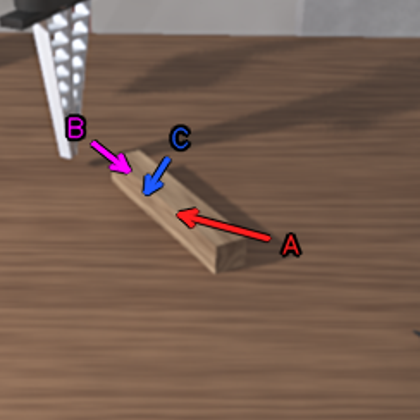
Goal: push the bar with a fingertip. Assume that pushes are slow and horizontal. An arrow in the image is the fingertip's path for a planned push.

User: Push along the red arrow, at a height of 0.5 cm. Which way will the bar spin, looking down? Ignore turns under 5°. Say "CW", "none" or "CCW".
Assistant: CW
